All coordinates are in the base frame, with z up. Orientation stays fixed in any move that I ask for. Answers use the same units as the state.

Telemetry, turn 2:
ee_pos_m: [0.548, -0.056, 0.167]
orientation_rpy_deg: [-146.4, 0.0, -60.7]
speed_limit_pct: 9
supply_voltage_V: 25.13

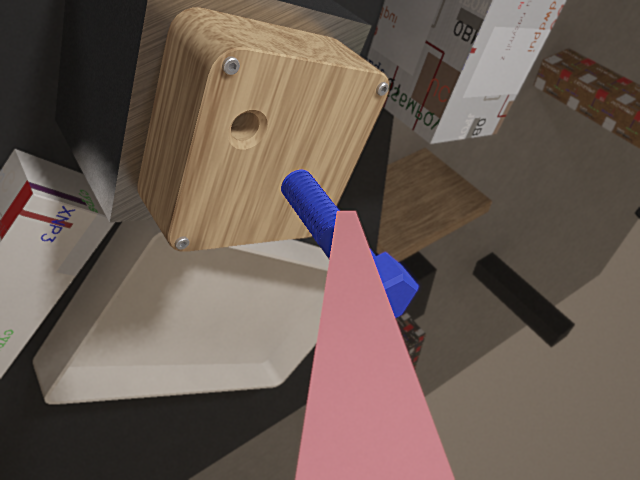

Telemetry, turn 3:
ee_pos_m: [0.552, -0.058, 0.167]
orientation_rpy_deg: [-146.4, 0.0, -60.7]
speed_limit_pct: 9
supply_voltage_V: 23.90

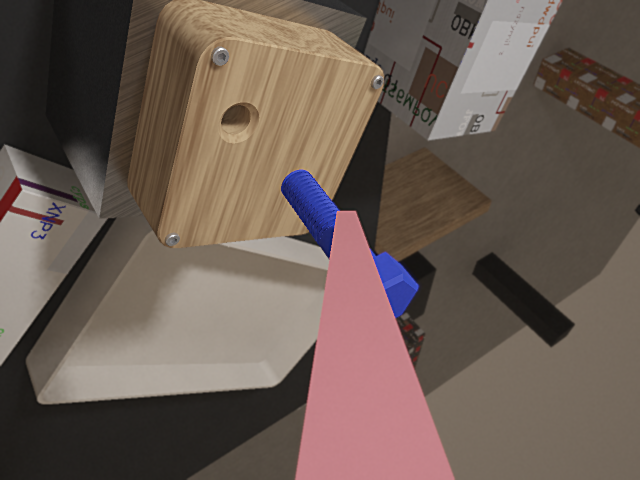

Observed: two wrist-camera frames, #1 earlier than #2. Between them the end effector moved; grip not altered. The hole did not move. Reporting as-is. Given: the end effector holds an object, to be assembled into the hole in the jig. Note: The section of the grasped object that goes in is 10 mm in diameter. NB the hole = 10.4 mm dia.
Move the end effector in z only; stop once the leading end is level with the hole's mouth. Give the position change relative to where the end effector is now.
[0.000, 0.000, -0.032]
